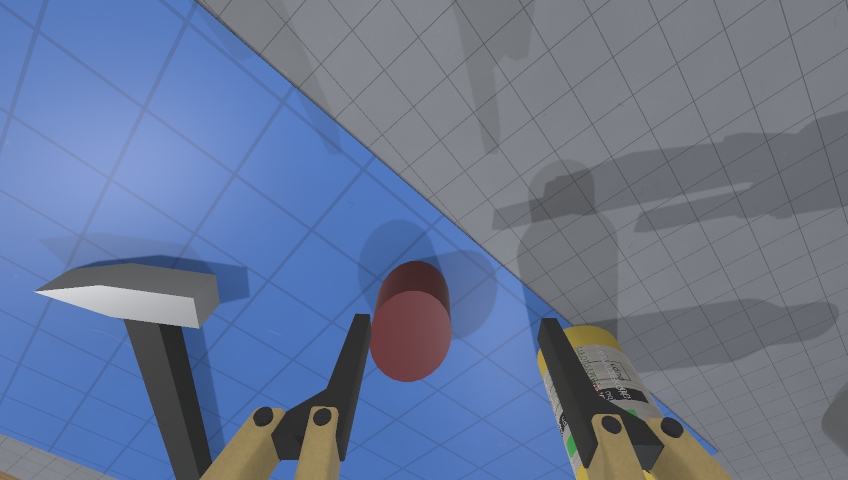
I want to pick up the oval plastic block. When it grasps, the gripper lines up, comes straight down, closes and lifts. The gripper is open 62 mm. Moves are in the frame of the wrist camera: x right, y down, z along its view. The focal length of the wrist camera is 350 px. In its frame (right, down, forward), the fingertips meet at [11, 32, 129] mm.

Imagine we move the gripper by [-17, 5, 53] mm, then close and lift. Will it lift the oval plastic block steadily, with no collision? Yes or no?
Yes

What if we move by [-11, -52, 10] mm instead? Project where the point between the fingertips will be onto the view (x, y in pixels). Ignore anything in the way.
[425, 190]

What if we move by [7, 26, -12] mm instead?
[478, 414]

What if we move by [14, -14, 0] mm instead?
[493, 288]

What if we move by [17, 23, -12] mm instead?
[510, 404]

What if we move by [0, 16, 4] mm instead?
[453, 367]

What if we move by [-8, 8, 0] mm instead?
[433, 348]

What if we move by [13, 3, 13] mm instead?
[482, 326]

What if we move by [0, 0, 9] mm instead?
[452, 321]
